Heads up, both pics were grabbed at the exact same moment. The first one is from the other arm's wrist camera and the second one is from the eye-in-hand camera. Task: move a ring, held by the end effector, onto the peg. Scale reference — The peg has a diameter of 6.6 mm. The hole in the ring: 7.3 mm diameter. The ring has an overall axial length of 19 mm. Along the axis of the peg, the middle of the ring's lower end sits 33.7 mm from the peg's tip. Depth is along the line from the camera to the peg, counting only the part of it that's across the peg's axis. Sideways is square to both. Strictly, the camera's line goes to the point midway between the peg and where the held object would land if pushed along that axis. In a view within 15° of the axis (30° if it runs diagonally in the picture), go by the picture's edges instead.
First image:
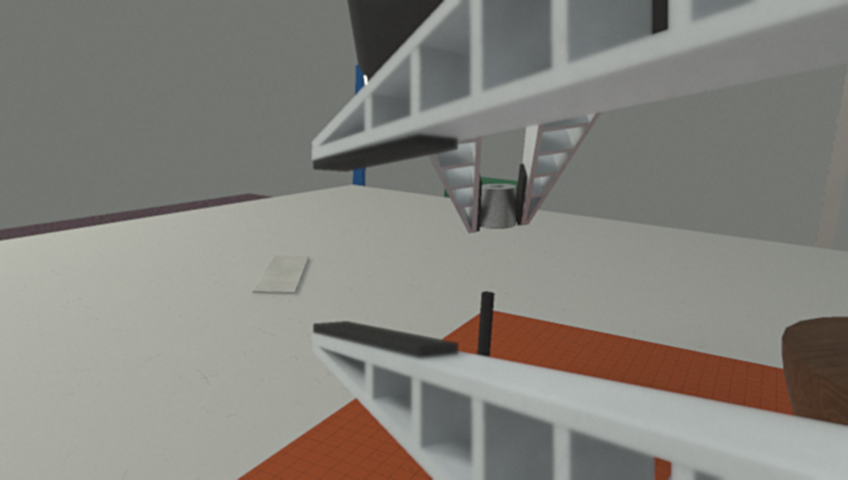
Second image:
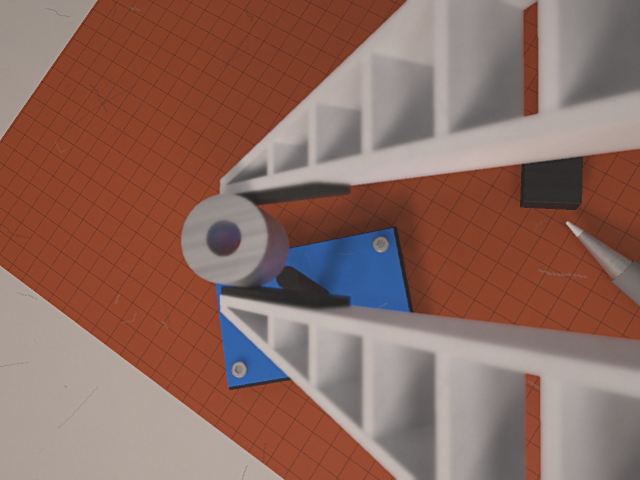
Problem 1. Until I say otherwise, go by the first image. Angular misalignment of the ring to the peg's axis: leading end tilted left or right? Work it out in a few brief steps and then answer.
Leading end at (497, 225)
10 mm back along its center line: (497, 204)
If it were straight, that would be at (498, 204)
The difference has a component of 1.5 px left
At about 2.12 px/mm, that's 1.5 / 2.12 = 0.7 mm
Its rear end leans asin(0.7 / 10) = 4° that way, so its leading end points right
Answer: right
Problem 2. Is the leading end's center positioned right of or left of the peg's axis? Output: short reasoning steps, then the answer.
Leading end at (497, 225), peg at (488, 293)
Gap along the axis ≈ 33.7 mm
Pushed straight on, it lands at (492, 293)
Its miss has a component of 4.0 px right
Scale that way ≈ 2.06 px/mm
Offset = 4.0 / 2.06 = 1.9 mm
Answer: right
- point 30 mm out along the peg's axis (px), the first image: (492, 233)
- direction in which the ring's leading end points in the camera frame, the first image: [0.02, 0.98, 0.22]
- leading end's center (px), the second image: (251, 248)
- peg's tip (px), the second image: (287, 277)
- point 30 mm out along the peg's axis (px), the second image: (257, 260)
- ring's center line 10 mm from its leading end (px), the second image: (237, 243)
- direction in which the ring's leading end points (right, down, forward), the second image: [0.18, 0.12, 0.98]
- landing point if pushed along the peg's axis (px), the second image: (286, 269)
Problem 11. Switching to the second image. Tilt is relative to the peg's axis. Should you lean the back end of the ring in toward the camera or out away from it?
away
